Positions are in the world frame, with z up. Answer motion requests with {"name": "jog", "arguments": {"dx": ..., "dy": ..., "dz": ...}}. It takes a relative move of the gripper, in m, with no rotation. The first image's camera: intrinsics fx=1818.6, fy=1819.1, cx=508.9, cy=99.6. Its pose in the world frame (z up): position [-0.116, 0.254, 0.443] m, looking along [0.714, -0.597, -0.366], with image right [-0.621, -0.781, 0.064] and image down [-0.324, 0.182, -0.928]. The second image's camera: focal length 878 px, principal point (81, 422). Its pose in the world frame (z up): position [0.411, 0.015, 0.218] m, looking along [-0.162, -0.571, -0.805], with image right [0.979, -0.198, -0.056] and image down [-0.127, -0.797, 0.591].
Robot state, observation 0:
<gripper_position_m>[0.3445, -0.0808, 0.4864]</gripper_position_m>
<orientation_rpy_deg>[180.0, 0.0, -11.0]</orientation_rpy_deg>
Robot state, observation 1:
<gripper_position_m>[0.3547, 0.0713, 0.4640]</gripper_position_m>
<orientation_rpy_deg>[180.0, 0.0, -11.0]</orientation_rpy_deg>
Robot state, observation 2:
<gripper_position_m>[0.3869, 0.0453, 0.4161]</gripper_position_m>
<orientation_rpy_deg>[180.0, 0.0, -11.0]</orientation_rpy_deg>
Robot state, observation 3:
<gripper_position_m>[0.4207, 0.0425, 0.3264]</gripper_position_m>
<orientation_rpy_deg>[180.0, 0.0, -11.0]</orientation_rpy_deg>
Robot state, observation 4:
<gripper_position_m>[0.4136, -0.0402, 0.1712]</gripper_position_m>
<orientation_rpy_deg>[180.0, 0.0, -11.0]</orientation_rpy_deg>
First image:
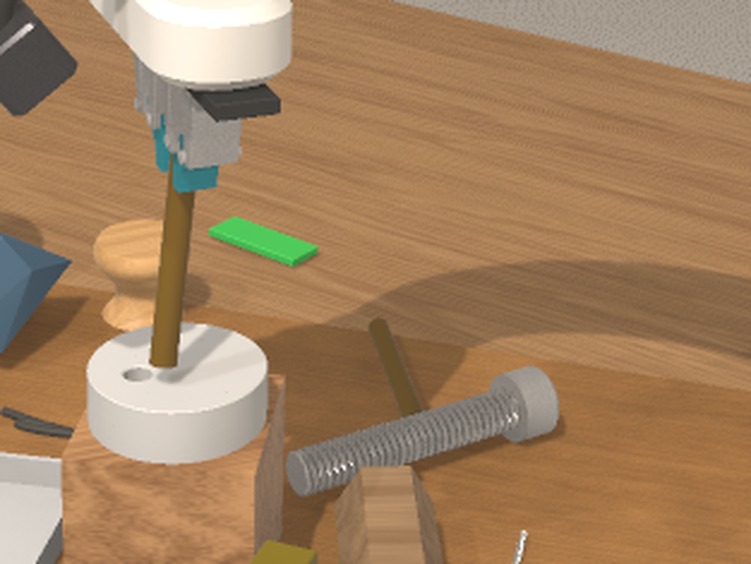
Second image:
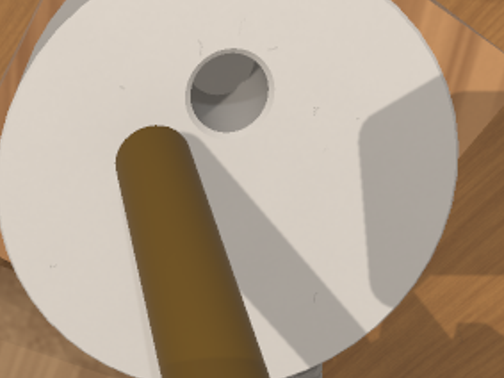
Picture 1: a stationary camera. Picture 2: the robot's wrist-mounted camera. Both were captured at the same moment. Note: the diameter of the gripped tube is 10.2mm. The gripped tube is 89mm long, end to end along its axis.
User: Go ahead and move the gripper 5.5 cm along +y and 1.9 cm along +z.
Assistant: {"name": "jog", "arguments": {"dx": 0.0000, "dy": 0.0550, "dz": 0.0190}}
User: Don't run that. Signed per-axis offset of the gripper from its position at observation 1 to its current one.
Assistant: [0.0589, -0.1115, -0.2928]
